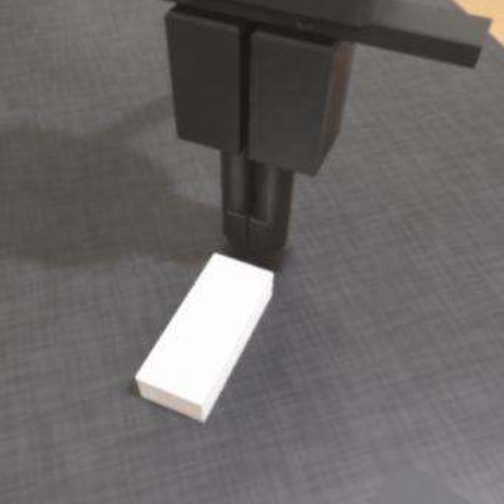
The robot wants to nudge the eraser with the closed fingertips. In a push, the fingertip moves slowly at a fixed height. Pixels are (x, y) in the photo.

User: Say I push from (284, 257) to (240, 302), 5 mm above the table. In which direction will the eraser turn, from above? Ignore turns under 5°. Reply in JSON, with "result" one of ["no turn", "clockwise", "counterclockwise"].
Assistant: {"result": "no turn"}
